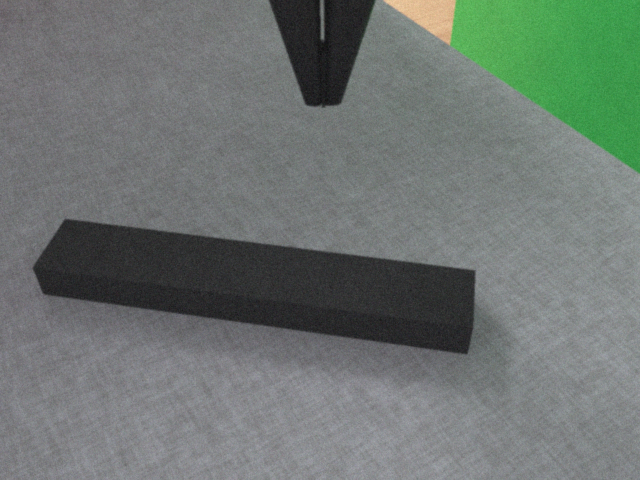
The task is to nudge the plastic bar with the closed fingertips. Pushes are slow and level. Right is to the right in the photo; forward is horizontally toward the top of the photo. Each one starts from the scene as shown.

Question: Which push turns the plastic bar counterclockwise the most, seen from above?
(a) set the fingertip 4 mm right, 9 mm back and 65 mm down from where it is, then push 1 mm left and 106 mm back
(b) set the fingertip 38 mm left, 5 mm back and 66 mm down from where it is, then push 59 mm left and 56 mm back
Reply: (b)

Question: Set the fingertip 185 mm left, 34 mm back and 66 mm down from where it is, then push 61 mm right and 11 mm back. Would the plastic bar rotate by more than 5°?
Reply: No

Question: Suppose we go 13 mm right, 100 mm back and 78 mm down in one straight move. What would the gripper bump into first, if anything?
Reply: The plastic bar
